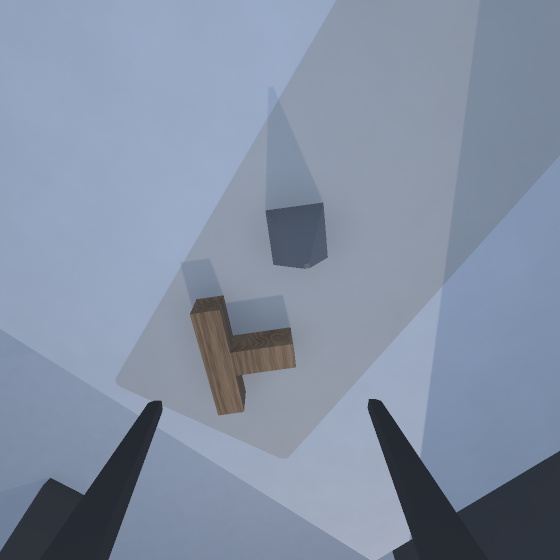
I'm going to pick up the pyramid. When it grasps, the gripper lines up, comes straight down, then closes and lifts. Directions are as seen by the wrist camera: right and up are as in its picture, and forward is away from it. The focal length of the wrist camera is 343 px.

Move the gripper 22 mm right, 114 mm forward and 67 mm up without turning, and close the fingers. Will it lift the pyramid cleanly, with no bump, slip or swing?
Yes

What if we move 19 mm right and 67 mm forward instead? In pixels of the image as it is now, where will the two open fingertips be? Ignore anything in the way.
[233, 363] and [371, 363]

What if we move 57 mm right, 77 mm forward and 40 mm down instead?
[297, 425] and [427, 423]

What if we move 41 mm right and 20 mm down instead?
[267, 455] and [470, 452]

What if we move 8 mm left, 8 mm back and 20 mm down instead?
[133, 465] and [352, 462]

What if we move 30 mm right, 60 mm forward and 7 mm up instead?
[250, 354] and [392, 353]

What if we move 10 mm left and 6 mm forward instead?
[142, 399] and [339, 397]

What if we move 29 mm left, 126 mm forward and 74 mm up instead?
[180, 247] and [288, 248]

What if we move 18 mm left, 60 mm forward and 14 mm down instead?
[166, 390] and [310, 389]
